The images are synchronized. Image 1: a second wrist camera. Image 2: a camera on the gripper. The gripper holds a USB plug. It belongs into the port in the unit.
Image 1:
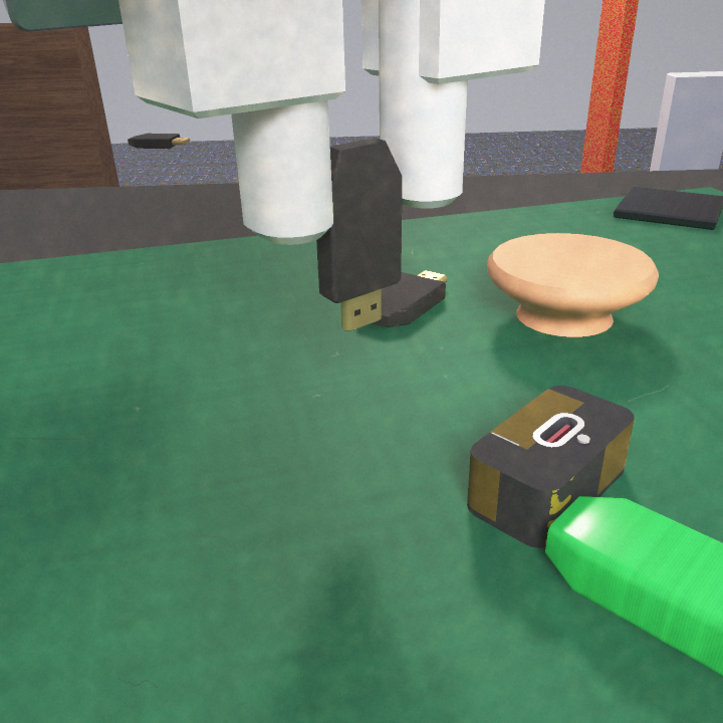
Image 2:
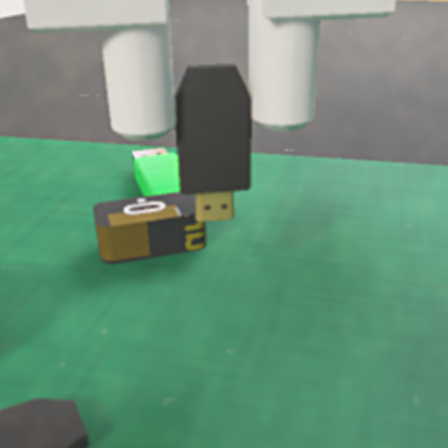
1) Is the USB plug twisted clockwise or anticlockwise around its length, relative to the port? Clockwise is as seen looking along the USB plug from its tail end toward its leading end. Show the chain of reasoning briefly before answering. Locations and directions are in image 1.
Across its leading end, its midline runs from [343, 330] to [379, 317]
Matched to the port, that would run from [345, 331] to [377, 316]
So it's rolled about 9° clockwise
Answer: Clockwise
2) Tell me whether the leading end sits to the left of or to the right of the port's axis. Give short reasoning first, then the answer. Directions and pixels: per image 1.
Leading end at [361, 323], port at [559, 429]
Gap along the axis ≈ 11.7 mm
Pushed straight in, it lands at [363, 379]
Its miss has a component of 197.2 px to the left
Scale that way ≈ 5.68 px/mm
Offset = 197.2 / 5.68 = 34.7 mm
Answer: Left
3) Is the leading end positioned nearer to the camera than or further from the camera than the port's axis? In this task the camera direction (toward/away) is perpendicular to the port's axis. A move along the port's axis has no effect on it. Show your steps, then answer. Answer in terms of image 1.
Image 1: leading end at [361, 323], port at [559, 429]
Image 2: leading end at [215, 218], port at [144, 207]
Let g be the gap along the axis, d the offset away from image 1's camera, and s the offset to the right in image 1
s ≈ -34.7 mm
In image 1 it looks 13.4 mm out along the axis: 0.83 g + 0.55 d + 0.1 s = 13.4
In image 2 it looks -3.6 mm out along the axis: 0.91 g - 0.29 d + 0.3 s = -3.6
Solving: g = 11.7 mm, d = 13.1 mm
Answer: Further
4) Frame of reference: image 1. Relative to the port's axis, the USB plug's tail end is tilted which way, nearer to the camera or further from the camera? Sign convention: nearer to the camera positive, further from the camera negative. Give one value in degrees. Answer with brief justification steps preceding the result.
If it were straight, the USB plug would be seen about 64° from end-on
It's seen about 62° from end-on
Its tail end leans 64 - 62 = 2° nearer to the camera, so its leading end points further from the camera
Answer: 2
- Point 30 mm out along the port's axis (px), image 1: [582, 259]
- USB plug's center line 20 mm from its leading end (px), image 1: [359, 217]
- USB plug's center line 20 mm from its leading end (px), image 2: [213, 127]
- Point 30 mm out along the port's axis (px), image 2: [134, 98]
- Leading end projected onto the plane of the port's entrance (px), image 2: [216, 265]
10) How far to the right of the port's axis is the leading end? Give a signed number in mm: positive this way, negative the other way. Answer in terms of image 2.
16.8
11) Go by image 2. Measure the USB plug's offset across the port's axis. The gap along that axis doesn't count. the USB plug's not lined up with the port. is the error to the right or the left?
to the right
